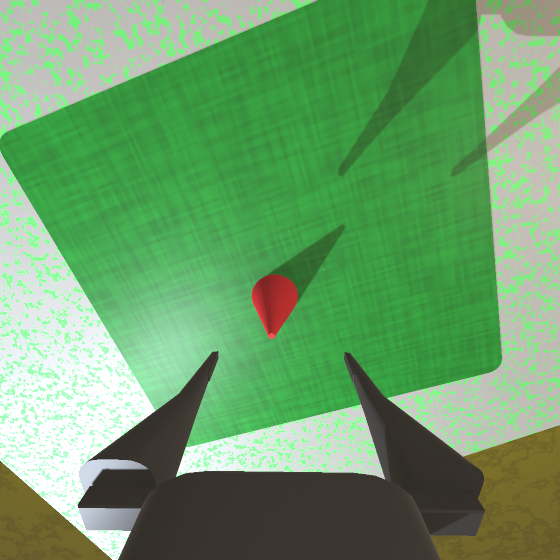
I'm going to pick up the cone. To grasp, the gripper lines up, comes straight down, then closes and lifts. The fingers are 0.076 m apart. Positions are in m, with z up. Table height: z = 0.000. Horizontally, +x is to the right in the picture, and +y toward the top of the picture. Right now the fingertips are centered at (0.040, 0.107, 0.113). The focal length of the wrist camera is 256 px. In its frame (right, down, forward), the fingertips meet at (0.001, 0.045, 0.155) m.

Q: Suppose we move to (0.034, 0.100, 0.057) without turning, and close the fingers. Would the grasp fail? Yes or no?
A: No

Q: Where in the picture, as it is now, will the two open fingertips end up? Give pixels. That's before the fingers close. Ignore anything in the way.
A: (228, 322) and (320, 323)
